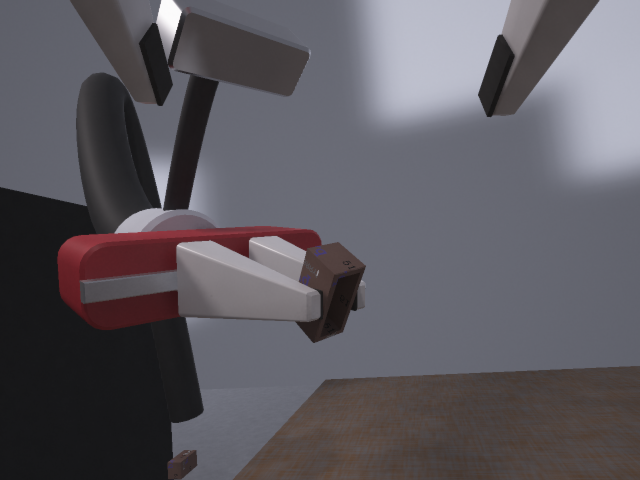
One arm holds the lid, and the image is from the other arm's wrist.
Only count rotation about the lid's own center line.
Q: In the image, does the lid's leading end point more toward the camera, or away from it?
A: toward
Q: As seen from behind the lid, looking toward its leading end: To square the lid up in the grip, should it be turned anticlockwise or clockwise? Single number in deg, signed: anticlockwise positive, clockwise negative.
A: 6
